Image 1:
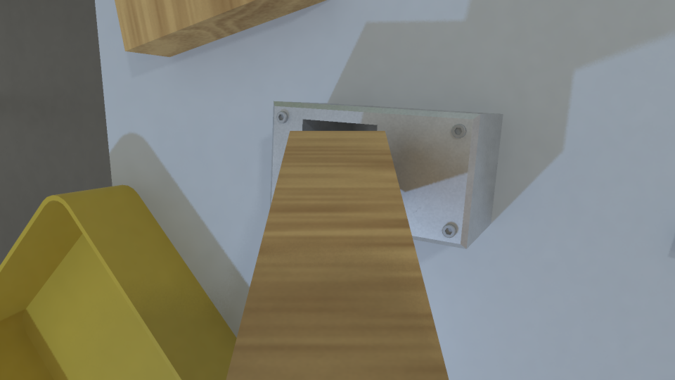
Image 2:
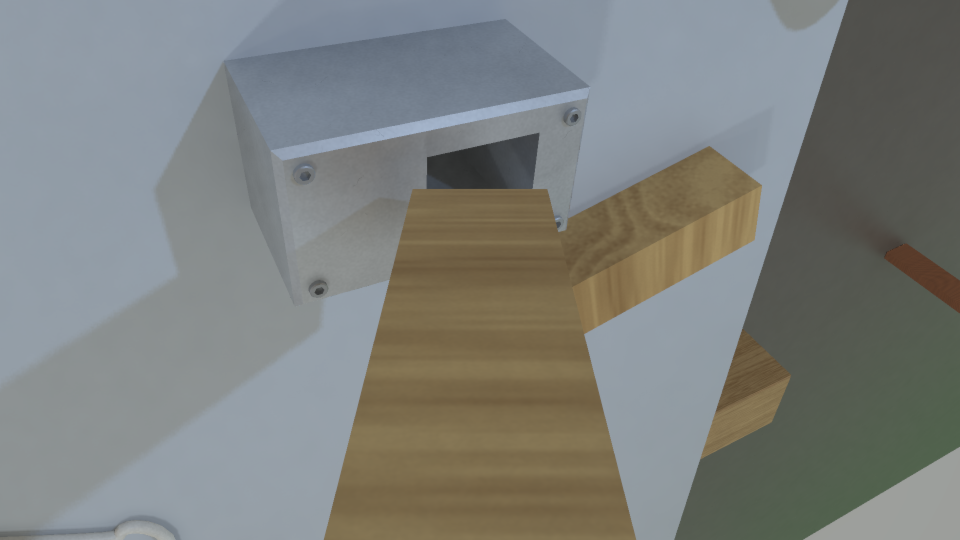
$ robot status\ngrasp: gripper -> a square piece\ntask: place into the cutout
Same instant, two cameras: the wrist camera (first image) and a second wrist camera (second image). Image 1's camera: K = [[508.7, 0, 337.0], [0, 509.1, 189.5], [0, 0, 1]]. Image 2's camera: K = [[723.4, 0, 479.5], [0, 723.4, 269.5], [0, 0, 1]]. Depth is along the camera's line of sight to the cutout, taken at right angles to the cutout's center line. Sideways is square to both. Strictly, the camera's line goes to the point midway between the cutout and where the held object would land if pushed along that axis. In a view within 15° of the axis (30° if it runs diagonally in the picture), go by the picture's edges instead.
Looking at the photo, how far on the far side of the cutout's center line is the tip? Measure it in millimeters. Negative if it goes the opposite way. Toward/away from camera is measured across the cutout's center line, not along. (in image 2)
-5.9
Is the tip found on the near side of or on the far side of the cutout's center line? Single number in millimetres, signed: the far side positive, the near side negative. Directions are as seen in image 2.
-5.9
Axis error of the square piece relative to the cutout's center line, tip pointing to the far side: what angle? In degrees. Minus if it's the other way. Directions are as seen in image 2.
+29
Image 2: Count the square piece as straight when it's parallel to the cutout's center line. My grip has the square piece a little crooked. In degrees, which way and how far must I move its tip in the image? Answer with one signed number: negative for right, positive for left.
13°
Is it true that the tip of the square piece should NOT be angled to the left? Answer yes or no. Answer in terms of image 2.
no
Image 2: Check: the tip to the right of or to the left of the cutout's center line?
Left
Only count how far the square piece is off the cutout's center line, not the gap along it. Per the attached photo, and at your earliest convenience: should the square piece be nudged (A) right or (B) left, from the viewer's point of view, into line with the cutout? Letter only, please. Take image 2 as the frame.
A
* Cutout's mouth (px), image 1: (336, 163)
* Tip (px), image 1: (337, 174)
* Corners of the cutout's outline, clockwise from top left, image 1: (302, 119), (377, 125), (371, 209), (299, 198)
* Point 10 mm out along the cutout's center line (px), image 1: (322, 166)
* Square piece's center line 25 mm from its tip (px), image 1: (337, 213)
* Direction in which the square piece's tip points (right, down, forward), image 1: [0.00, -0.43, 0.90]
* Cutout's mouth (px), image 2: (481, 196)
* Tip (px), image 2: (479, 250)
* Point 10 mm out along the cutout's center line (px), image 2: (501, 220)
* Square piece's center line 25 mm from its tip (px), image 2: (479, 306)
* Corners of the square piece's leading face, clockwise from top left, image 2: (412, 189), (547, 189), (542, 307), (417, 307)
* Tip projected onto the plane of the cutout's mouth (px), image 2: (443, 203)
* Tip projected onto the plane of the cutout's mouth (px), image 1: (362, 168)
